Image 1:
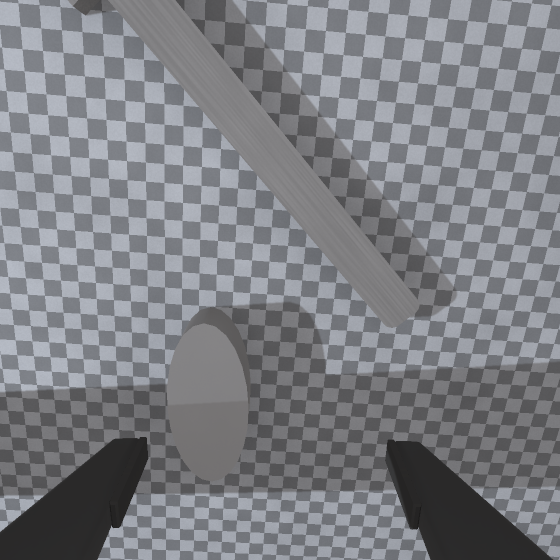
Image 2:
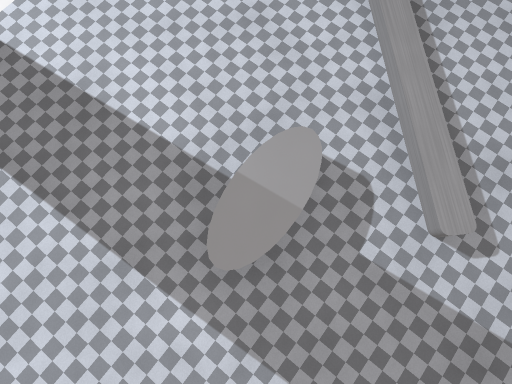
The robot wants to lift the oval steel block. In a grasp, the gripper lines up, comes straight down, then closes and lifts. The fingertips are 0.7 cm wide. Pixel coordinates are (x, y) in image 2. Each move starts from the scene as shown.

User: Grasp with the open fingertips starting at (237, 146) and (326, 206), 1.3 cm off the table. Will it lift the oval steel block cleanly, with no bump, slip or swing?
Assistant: Yes

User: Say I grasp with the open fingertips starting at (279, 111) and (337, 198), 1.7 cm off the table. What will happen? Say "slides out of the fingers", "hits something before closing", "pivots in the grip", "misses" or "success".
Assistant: slides out of the fingers

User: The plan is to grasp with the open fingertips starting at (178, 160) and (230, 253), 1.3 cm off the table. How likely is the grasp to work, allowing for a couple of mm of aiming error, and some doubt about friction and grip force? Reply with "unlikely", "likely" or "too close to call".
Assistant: unlikely
